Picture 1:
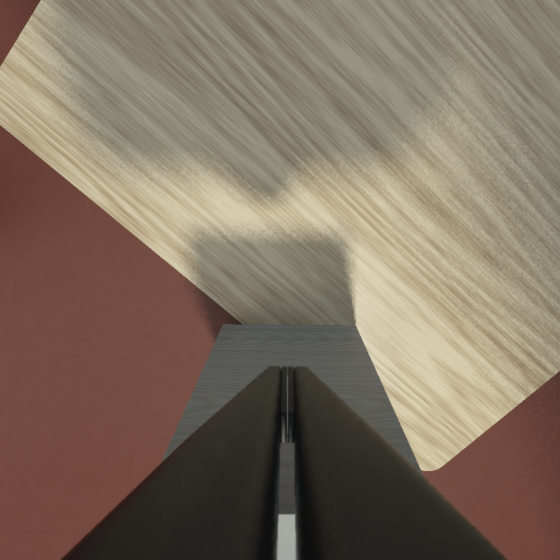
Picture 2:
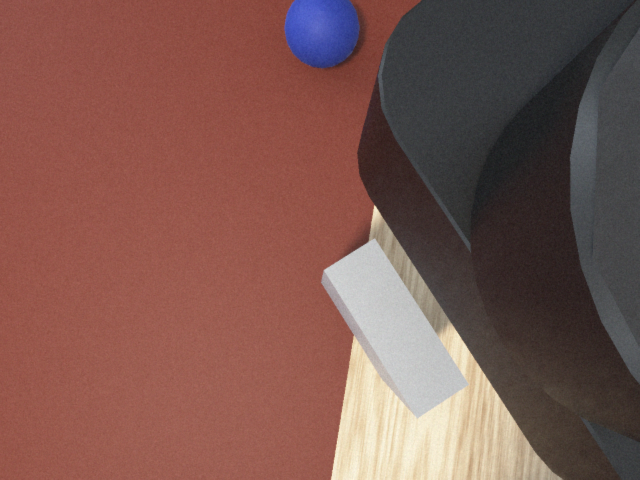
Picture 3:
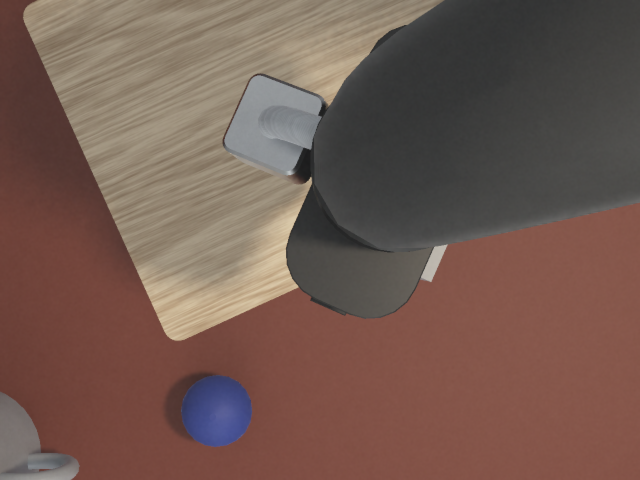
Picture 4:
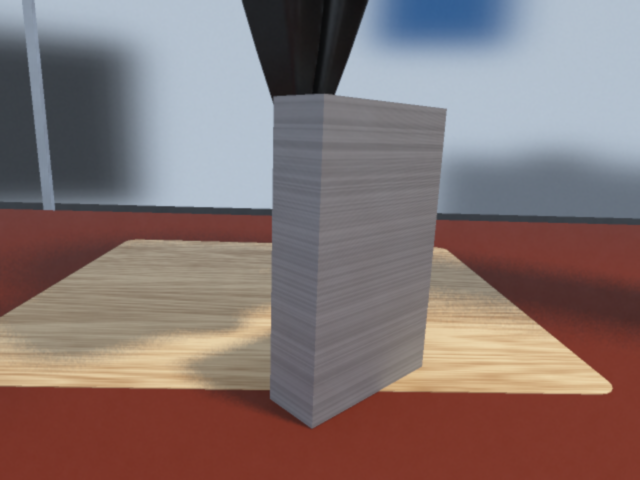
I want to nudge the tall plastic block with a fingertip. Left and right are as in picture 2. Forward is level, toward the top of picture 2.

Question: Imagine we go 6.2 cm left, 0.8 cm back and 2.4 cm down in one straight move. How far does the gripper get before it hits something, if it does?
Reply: About 1.6 cm
